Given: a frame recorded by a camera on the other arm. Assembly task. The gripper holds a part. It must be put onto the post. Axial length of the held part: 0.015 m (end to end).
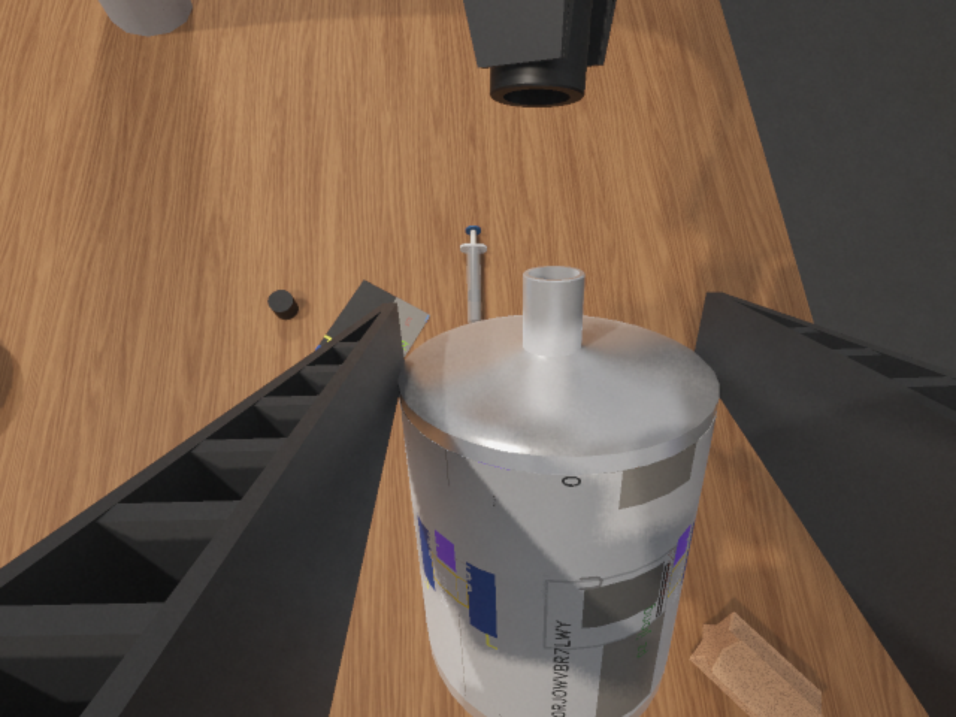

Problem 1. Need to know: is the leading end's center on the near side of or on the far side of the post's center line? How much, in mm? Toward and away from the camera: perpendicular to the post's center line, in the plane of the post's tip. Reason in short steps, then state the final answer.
Leading end at (536, 97), post at (553, 272)
Gap along the axis ≈ 27.7 mm
Pushed straight on, it lands at (534, 260)
Its miss has a component of 12.4 px to the far side
Scale that way ≈ 1.3 px/mm
Offset = 12.4 / 1.3 = 9.5 mm
Final answer: Far side, 9.5 mm
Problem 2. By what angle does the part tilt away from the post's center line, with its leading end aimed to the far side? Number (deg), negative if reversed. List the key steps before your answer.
If it were straight, the part would be seen about 94° from end-on
It's seen about 102° from end-on
Its rear end leans 102 - 94 = 8° to the far side, so its leading end points to the near side
Final answer: -8
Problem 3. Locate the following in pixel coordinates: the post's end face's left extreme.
(522, 272)
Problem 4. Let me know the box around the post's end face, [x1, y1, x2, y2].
[522, 265, 585, 281]
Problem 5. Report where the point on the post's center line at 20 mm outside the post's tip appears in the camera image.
(557, 147)
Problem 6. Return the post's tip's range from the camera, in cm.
8.4 cm
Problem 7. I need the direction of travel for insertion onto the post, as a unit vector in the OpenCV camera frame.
[0.04, 0.91, 0.41]
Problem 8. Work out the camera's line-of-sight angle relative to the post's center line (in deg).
76°
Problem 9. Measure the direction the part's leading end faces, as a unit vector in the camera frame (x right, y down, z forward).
[-0.03, 0.96, 0.29]
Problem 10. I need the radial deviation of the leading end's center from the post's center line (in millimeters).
10.2 mm
